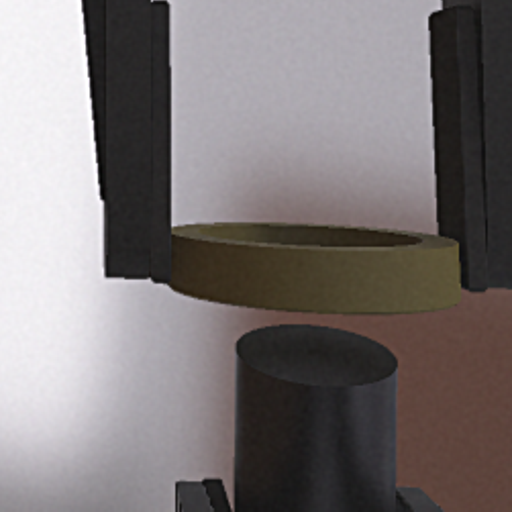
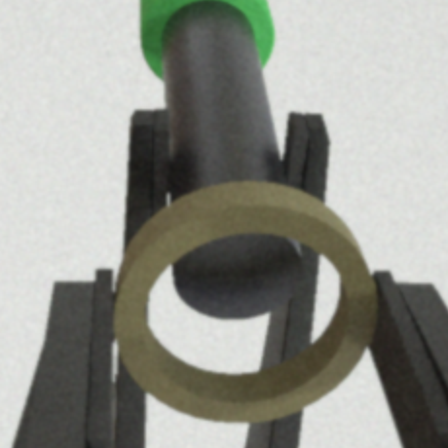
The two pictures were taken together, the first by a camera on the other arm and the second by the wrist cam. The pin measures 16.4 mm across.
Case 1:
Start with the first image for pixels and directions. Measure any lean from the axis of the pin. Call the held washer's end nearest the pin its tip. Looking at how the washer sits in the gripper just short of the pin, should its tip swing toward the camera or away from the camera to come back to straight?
Its tip should swing 11.1° away from the camera.
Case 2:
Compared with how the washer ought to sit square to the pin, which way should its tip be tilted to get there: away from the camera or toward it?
Away from the camera
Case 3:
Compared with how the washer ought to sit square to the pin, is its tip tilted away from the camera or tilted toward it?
Toward it
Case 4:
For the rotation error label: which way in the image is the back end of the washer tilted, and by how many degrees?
Left, 2.0°
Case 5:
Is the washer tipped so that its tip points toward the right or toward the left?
Its tip points toward the right.
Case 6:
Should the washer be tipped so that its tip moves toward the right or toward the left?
Its tip should move toward the left.
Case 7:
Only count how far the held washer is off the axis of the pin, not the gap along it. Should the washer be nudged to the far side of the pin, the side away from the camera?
No
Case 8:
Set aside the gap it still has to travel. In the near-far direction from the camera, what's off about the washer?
It's too far from the camera.
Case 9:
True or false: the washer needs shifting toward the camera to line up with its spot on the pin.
True
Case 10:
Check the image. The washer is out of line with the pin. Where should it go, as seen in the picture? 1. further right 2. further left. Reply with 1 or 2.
1
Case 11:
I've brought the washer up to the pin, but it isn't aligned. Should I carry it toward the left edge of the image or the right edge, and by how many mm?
The right edge, 1 mm
